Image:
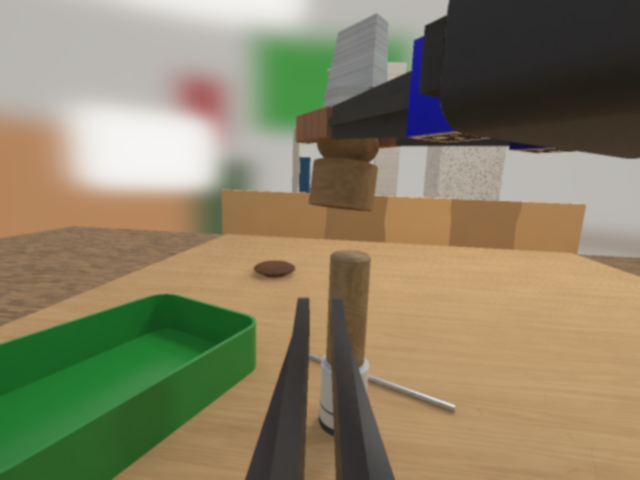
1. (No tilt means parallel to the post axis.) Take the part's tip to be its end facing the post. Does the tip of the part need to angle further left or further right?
Further right
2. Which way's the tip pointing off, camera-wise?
Toward the camera.
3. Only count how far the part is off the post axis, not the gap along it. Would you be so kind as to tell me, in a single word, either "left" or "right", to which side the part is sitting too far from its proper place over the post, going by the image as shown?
left
